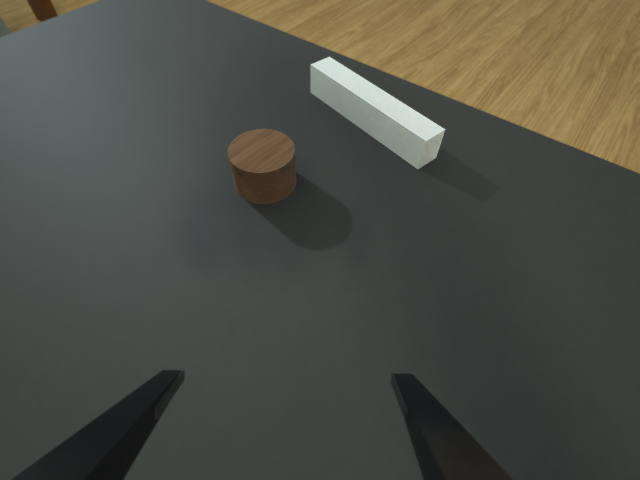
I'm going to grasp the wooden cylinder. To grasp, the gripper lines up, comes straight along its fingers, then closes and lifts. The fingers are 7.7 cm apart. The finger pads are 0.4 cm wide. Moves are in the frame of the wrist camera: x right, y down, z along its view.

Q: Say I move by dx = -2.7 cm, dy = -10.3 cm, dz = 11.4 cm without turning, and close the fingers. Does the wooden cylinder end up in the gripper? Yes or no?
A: Yes

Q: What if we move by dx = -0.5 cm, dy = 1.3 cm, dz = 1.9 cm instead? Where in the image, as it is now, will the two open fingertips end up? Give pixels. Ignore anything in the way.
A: (189, 388) and (371, 391)

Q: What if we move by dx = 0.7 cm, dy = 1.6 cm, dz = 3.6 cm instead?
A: (226, 382) and (391, 384)

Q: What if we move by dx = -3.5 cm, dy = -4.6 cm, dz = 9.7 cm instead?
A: (182, 247) and (306, 249)

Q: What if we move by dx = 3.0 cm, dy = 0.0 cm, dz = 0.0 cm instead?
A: (264, 374) and (470, 377)

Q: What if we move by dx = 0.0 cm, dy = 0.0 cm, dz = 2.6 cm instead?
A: (204, 354) and (380, 356)

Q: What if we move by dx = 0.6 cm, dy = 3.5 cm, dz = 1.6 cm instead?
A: (213, 445) and (399, 447)

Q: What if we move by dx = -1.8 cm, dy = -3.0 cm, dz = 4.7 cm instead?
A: (181, 281) and (337, 284)
